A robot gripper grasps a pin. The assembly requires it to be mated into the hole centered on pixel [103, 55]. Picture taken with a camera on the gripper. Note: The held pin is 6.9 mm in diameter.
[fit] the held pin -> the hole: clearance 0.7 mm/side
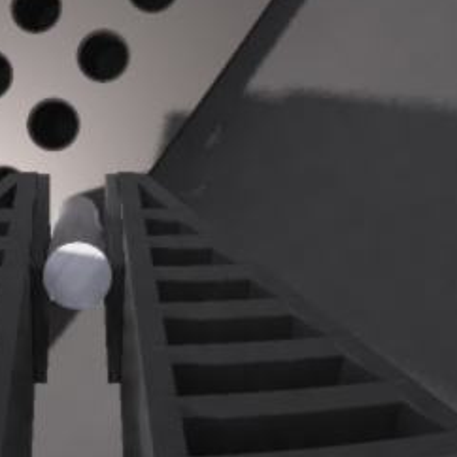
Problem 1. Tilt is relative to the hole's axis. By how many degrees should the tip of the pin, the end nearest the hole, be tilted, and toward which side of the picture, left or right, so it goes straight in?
9° to the right

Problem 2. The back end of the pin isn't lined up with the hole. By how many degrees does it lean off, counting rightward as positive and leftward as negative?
+9°

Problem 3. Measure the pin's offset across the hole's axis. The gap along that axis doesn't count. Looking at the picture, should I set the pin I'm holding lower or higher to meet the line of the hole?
higher

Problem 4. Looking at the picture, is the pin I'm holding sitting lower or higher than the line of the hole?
lower

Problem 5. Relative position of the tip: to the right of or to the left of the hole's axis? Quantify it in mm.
4.4 mm left

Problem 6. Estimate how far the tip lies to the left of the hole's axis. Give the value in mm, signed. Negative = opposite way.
4.4

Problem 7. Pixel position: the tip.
(77, 214)

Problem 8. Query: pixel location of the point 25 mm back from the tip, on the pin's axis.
(77, 232)

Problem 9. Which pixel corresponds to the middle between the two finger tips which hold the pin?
(77, 229)

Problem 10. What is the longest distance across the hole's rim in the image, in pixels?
47

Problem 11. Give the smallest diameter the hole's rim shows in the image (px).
46

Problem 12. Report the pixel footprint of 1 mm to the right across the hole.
5.7

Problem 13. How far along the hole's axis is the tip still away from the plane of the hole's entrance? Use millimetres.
Hard to tell when looking along the axis: about 0 to 14 mm. A side view would settle it.

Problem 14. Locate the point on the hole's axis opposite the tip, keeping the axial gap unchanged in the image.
(102, 55)

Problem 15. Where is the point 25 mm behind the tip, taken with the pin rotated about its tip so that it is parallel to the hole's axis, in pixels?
(49, 229)

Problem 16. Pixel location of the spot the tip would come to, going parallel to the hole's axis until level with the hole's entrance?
(78, 214)
